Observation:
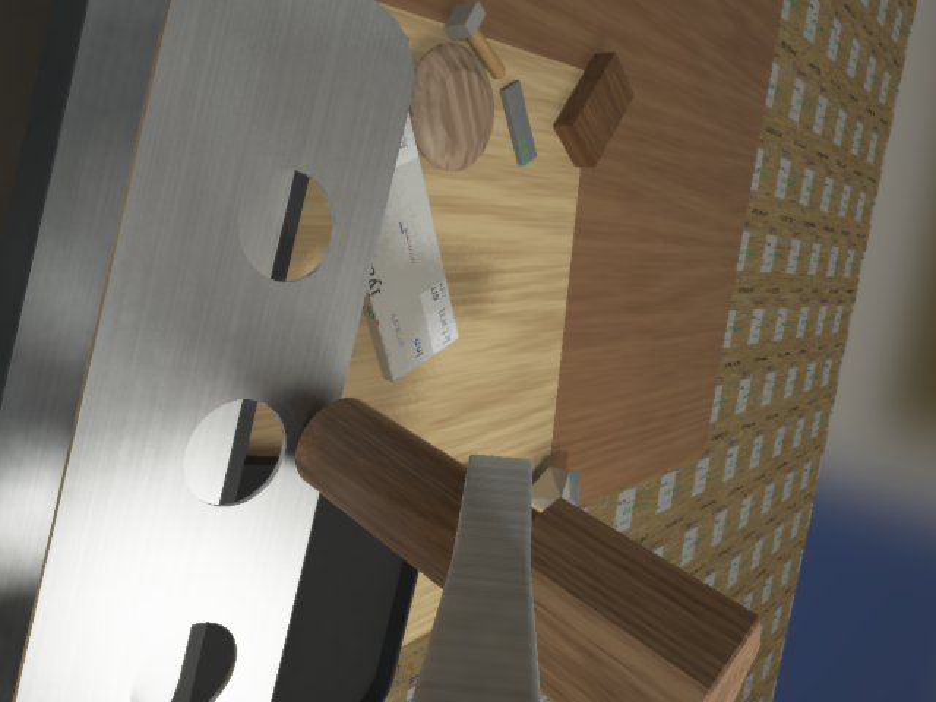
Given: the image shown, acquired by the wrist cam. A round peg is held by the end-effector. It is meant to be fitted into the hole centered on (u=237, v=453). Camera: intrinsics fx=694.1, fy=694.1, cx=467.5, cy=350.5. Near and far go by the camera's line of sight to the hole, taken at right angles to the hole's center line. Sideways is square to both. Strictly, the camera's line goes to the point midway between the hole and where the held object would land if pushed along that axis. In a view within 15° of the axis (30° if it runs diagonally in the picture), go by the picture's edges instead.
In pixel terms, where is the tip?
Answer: [335, 441]
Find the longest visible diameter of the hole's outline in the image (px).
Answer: 116 px
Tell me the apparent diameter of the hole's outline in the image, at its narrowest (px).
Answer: 92 px
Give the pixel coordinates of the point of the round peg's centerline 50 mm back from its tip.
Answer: [490, 550]
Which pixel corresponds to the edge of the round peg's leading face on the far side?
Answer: [362, 455]
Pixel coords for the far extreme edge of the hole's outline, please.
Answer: [277, 472]
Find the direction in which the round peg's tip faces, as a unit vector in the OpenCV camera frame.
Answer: [-0.73, -0.36, 0.57]
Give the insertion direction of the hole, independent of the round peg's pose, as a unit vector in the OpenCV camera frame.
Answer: [-0.73, -0.20, 0.65]
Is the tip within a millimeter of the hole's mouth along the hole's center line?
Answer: no
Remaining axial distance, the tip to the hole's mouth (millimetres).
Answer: 6.8 mm
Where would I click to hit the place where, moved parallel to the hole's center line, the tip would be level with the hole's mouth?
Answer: [319, 434]
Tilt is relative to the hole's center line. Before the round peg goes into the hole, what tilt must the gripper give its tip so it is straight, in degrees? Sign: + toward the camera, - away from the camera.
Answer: -8°
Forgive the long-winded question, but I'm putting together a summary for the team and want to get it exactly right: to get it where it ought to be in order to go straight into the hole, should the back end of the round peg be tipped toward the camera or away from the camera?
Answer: Toward
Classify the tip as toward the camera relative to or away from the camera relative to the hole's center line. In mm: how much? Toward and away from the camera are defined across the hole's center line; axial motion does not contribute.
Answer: away, 18.2 mm
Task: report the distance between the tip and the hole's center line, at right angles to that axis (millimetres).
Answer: 22.1 mm
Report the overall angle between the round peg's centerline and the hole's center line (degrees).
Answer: 11°
